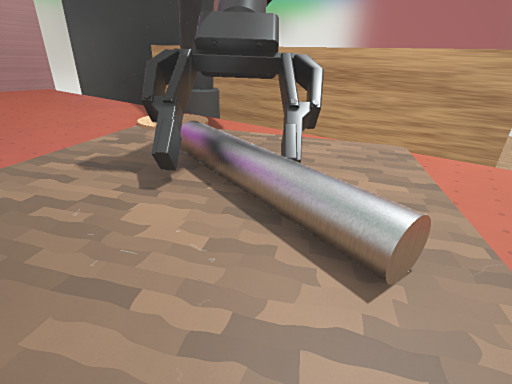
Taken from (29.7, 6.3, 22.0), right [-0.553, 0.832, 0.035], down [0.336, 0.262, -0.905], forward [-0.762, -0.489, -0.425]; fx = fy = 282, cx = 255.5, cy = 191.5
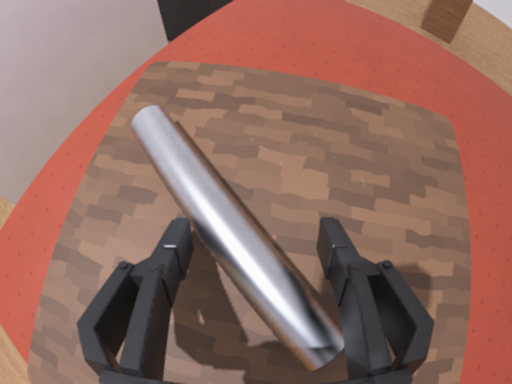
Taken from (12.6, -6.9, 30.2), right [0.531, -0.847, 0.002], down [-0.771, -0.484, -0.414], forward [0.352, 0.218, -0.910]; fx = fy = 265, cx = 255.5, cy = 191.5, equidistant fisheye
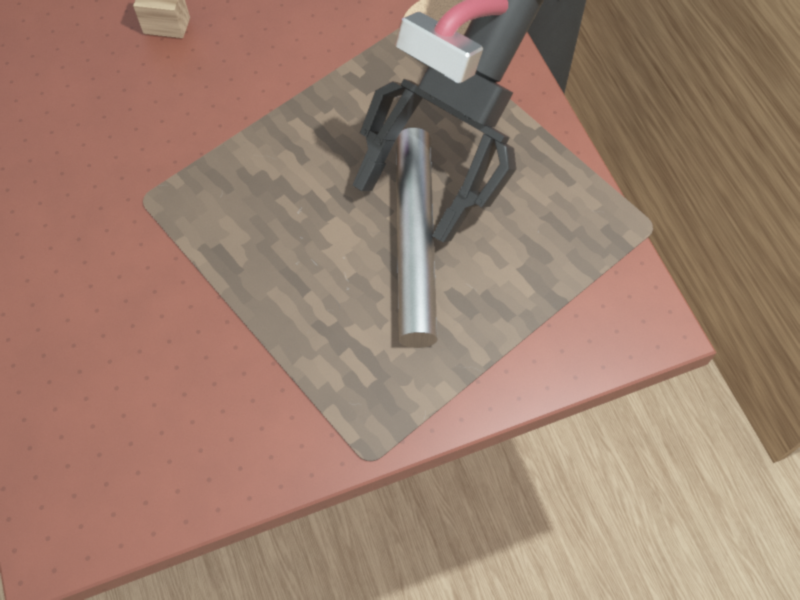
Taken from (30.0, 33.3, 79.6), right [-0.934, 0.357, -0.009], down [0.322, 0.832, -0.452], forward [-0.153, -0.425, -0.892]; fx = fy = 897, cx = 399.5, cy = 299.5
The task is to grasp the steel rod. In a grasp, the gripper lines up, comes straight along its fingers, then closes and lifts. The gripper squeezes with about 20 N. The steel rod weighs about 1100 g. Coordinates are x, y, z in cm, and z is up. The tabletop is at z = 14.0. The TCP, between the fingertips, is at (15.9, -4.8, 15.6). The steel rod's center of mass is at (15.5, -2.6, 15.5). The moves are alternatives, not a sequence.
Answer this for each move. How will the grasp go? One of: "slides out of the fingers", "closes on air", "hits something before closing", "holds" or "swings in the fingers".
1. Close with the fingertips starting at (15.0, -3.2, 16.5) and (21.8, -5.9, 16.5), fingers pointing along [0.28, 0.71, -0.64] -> hits something before closing
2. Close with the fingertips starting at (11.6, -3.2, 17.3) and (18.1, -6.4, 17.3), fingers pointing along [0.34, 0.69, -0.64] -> slides out of the fingers
